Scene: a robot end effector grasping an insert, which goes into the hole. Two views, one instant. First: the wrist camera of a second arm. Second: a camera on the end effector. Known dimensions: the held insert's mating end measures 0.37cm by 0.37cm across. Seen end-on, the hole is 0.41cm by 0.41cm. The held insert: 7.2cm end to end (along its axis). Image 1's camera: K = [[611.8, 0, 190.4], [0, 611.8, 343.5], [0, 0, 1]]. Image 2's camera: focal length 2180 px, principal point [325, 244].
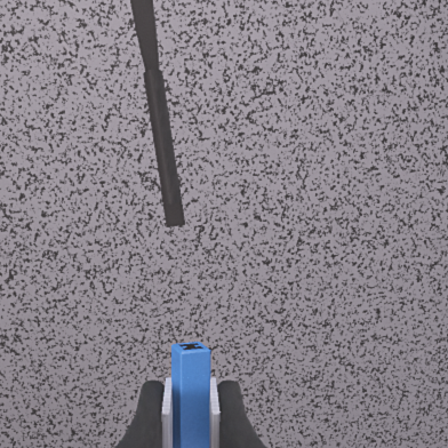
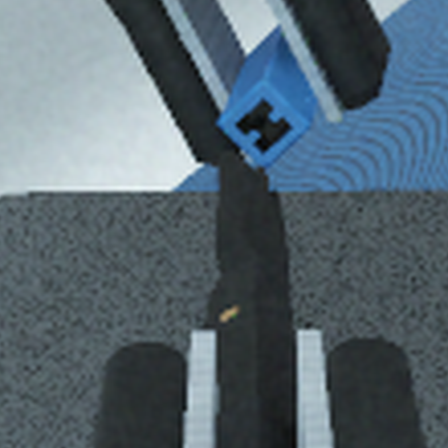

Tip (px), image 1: [176, 225]
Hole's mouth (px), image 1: [190, 346]
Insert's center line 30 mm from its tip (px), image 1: [150, 60]
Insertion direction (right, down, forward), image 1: [0.00, 0.96, 0.28]
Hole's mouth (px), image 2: [264, 126]
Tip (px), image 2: [253, 191]
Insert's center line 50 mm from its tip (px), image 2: [257, 401]
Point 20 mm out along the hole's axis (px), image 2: [238, 195]
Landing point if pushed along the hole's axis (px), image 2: [284, 103]
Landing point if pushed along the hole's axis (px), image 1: [176, 348]
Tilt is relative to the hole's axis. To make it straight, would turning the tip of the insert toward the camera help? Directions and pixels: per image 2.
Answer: Yes
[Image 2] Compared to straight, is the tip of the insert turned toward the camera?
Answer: No
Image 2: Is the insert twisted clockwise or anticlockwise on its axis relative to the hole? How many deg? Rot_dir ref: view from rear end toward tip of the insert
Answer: Clockwise, 18°
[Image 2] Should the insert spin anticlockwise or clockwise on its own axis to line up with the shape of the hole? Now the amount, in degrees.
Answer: Anticlockwise, 18°
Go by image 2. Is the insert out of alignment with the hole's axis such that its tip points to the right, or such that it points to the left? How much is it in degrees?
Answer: Left, 5°
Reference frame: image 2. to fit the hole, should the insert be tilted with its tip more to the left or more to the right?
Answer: right
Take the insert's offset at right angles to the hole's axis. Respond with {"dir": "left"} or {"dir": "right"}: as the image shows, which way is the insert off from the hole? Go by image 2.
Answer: {"dir": "right"}
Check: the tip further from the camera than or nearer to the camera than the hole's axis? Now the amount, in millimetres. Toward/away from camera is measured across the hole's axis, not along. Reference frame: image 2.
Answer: Nearer, 3 mm
